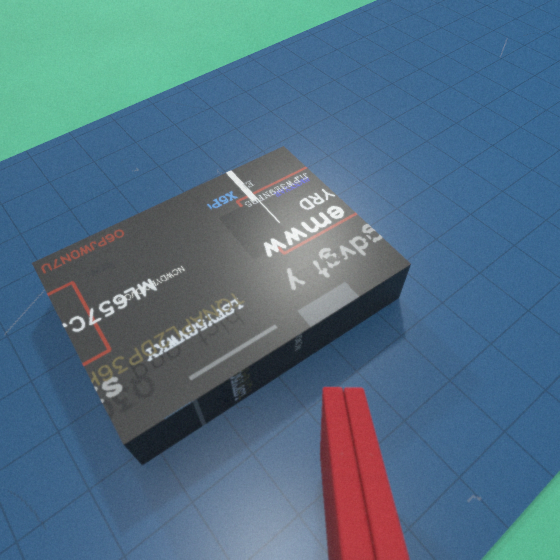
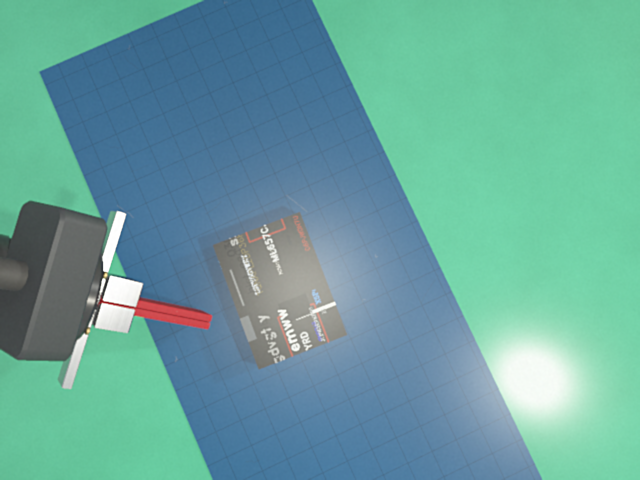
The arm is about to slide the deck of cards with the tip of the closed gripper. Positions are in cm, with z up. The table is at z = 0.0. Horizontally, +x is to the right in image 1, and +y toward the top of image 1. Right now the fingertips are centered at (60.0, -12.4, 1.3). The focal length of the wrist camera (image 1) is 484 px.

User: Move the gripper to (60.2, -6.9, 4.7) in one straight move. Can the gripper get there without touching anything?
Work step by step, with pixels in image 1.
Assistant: Path of the gripper's tip: (340, 420) to (342, 173)
Height above the table: 1.3 cm to 4.7 cm
Nothing is in the way.
Answer: Yes.

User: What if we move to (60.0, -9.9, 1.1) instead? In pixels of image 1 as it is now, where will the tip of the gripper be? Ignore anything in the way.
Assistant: (334, 338)
